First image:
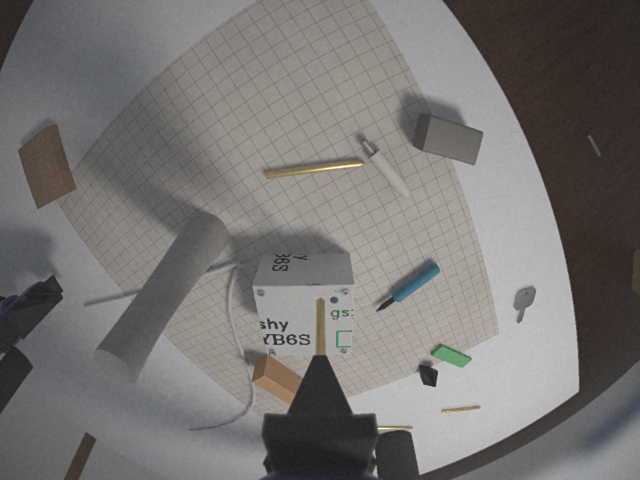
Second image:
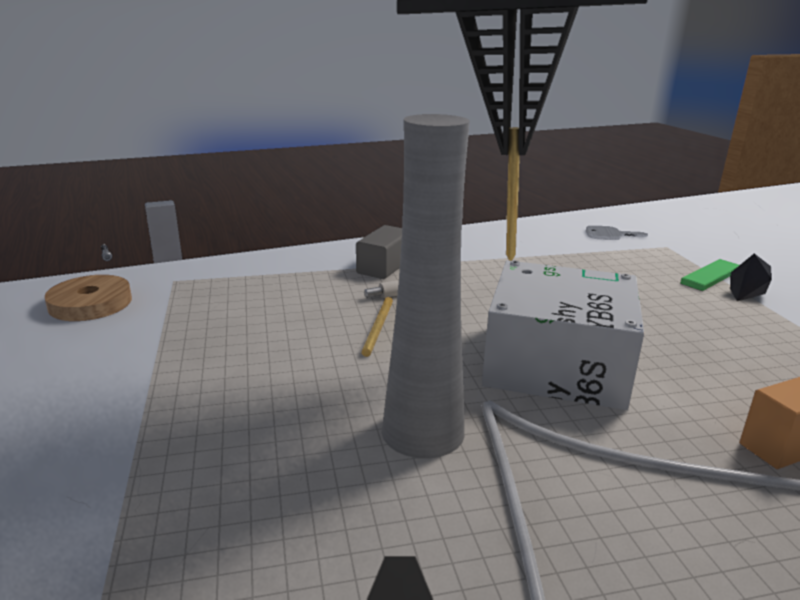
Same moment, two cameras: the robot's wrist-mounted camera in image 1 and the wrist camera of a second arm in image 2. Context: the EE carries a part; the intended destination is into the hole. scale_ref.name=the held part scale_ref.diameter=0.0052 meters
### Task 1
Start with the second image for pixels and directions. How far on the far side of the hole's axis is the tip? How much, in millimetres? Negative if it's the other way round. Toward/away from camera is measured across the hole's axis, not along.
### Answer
-7.9
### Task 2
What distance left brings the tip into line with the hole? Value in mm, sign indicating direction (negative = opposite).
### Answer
-8.7
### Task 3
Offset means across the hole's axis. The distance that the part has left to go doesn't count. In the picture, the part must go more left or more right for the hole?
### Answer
More right
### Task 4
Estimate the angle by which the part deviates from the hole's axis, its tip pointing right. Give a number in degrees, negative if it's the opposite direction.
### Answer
3.7
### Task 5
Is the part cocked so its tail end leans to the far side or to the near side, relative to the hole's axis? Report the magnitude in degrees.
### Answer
far side, 0.9 degrees
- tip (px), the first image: [320, 299]
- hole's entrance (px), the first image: [334, 300]
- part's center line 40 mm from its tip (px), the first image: [320, 343]
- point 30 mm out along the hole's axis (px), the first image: [335, 332]
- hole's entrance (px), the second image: [526, 271]
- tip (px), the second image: [510, 260]
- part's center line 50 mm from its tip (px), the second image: [513, 161]
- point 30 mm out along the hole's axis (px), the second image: [533, 216]
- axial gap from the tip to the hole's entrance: 8.6 mm
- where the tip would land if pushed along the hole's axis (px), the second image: [509, 275]
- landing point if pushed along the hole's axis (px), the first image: [320, 290]
